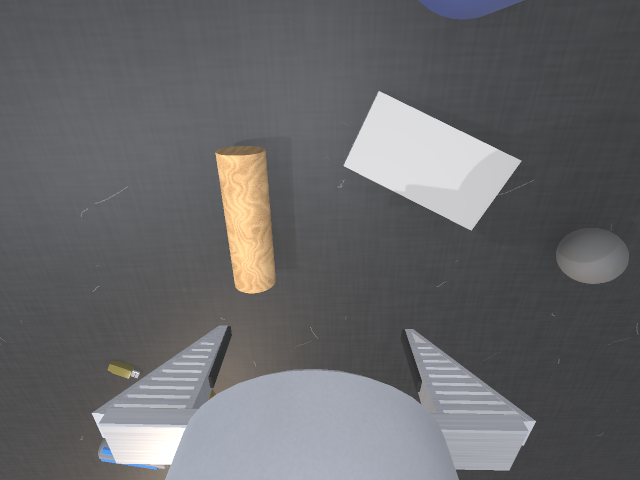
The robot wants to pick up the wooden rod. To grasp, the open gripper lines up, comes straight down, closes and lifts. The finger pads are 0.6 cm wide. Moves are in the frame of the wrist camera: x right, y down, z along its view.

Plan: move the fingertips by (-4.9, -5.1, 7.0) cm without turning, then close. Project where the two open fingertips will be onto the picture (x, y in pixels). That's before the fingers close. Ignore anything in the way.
(186, 222) and (299, 225)

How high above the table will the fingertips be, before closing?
2.9 cm

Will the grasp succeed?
No

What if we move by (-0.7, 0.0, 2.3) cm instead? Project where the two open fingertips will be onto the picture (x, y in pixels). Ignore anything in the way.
(229, 318) and (376, 321)

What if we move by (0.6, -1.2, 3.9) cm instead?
(261, 288) and (393, 291)

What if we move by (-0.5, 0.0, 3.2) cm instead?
(239, 313) and (377, 316)

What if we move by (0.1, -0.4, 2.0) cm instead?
(243, 310) and (392, 313)
